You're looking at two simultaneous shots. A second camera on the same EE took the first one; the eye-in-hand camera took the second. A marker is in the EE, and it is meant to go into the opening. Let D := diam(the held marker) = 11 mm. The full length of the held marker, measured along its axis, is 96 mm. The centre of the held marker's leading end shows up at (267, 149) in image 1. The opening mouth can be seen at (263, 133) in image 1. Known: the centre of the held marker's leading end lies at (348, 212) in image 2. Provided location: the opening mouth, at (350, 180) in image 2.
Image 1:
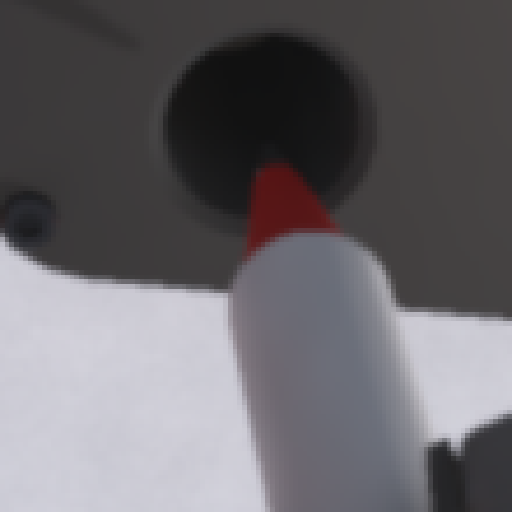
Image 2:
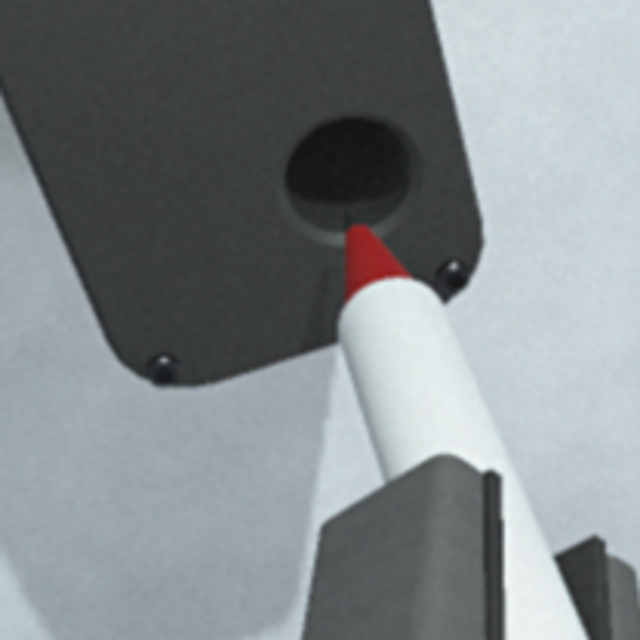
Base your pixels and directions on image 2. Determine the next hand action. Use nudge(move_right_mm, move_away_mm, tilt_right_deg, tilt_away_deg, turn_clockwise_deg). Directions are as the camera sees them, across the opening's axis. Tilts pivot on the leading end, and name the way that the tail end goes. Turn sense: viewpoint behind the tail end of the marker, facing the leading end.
nudge(1.5, -0.5, 0, 0, 0)
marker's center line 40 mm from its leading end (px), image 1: (339, 424)
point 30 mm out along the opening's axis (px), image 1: (312, 320)
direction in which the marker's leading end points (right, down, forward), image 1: [-0.10, -0.58, 0.80]
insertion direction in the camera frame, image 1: [-0.10, -0.58, 0.81]
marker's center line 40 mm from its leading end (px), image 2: (425, 415)
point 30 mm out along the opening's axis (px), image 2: (402, 313)
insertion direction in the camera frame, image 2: [-0.21, -0.65, 0.73]
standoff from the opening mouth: 0.61 cm
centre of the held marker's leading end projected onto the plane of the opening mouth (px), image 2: (339, 189)
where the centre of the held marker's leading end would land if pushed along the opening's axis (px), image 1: (258, 115)
